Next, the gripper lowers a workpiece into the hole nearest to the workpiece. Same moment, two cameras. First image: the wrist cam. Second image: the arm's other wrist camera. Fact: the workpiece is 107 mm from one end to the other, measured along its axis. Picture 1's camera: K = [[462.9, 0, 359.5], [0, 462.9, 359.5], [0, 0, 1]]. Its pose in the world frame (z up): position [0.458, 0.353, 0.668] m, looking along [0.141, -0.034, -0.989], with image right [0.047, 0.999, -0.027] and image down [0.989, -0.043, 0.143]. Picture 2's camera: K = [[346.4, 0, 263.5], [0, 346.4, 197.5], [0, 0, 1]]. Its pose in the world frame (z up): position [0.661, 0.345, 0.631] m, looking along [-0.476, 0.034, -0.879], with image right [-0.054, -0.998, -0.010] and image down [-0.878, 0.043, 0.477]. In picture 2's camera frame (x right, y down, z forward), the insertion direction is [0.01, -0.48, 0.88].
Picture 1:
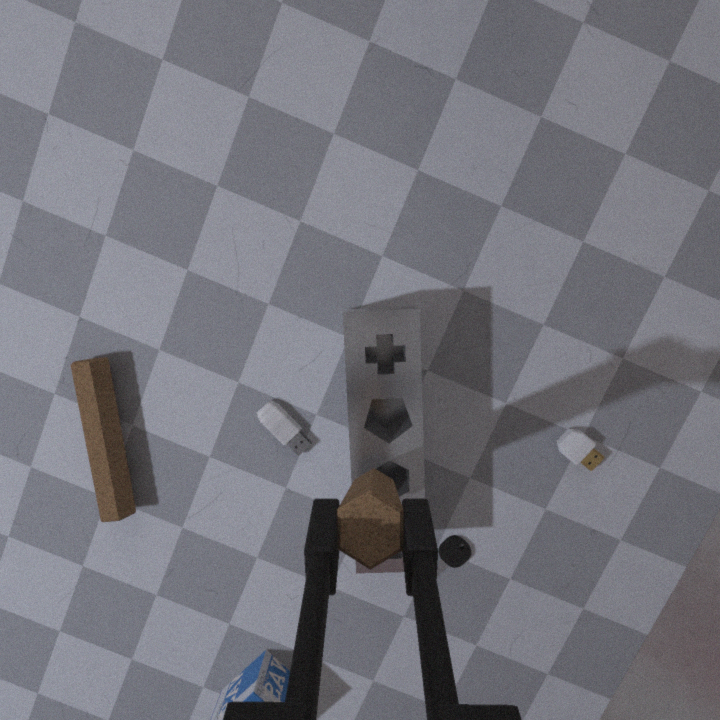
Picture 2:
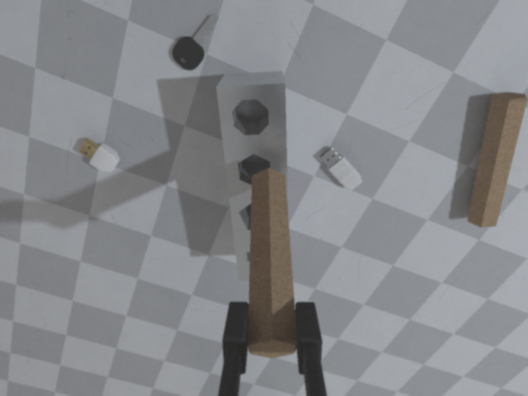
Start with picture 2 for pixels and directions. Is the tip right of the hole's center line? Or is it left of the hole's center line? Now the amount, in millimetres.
right, 9.6 mm
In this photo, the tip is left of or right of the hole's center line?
right
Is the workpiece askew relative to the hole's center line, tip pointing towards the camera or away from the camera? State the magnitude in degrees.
towards, 18°
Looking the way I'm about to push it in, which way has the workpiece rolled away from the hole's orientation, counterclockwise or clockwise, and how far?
Clockwise, 2°.
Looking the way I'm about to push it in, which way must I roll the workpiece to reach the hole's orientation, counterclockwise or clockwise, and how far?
Counterclockwise, 2°.
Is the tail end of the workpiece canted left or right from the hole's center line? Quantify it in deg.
right, 2°
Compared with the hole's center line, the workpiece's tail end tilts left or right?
right
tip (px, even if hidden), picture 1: (373, 490)
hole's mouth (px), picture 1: (390, 481)
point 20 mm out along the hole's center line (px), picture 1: (391, 496)
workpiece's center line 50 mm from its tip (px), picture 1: (372, 504)
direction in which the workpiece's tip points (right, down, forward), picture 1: [0.04, 0.16, 0.99]
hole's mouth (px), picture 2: (254, 170)
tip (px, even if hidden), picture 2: (268, 180)
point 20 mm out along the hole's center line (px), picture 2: (253, 183)
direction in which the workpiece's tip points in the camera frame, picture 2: [-0.01, -0.72, 0.69]
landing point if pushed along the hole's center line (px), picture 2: (268, 171)
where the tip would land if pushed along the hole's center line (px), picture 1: (373, 480)
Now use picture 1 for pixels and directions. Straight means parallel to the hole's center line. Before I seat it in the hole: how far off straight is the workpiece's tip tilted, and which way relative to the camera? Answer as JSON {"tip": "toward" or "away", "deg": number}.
{"tip": "away", "deg": 18}
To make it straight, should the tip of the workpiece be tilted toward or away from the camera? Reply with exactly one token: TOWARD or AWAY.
TOWARD
